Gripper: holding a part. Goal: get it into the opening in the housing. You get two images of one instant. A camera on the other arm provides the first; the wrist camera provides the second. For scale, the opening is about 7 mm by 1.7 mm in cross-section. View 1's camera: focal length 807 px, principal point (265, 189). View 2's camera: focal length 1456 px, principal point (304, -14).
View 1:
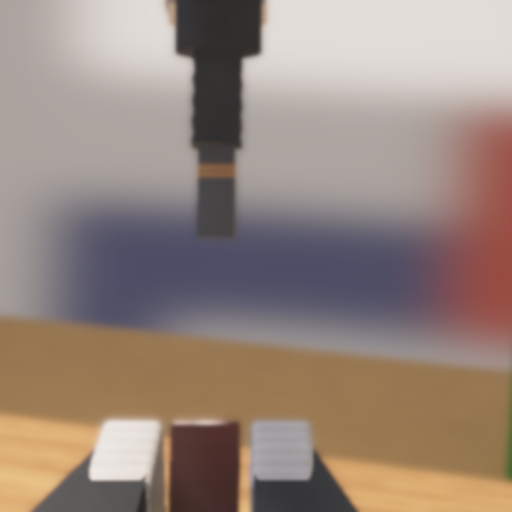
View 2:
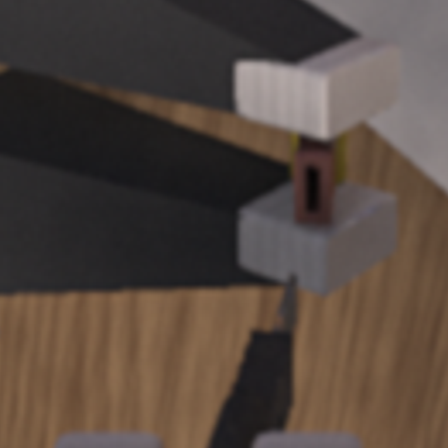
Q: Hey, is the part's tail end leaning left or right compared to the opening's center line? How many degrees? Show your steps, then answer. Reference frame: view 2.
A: Leading end at (293, 297)
20 mm back along its center line: (264, 394)
If it were straight, that would be at (279, 395)
The difference has a component of 15.1 px left
At about 10.19 px/mm, that's 15.1 / 10.19 = 1.5 mm
Its tail end leans asin(1.5 / 20) = 4° that way, so its leading end points right
Answer: Left, 4 degrees
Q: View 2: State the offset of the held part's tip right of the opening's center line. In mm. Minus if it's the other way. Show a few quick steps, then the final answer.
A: Leading end at (293, 297), opening at (312, 190)
Gap along the axis ≈ 27.3 mm
Pushed straight in, it lands at (307, 196)
Its miss has a component of 4.7 px left
Scale that way ≈ 7.74 px/mm
Offset = 4.7 / 7.74 = 0.6 mm
Answer: -0.6
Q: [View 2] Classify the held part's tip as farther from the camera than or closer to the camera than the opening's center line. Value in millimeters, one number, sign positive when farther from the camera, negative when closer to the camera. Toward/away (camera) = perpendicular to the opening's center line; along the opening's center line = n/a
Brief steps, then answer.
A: View 2: leading end at (293, 297), opening at (312, 190)
View 1: leading end at (215, 238), opening at (206, 420)
Let g be the gap along the axis, d the offset away from view 2's camera, and s the offset to the right in view 2
s ≈ -0.6 mm
In view 2 it looks 12.0 mm out along the axis: 0.4 g + 0.92 d = 12.0
In view 1 it looks 27.3 mm out along the axis: 1.0 g - 0.01 s = 27.3
Solving: g = 27.3 mm, d = 1.2 mm
Answer: 1.2
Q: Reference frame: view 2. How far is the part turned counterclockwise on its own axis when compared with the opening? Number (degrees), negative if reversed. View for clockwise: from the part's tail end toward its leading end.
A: 0
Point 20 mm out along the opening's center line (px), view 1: (209, 285)
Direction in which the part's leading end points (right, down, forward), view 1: [0.00, 0.98, -0.21]
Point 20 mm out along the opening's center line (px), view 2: (303, 260)
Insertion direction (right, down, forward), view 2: [0.06, -0.27, 0.96]
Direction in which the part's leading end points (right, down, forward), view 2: [0.13, -0.27, 0.95]
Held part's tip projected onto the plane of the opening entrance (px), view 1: (212, 420)
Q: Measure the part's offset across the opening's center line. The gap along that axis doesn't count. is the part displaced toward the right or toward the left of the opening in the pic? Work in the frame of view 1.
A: toward the right
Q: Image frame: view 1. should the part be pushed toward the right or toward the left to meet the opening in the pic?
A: toward the left
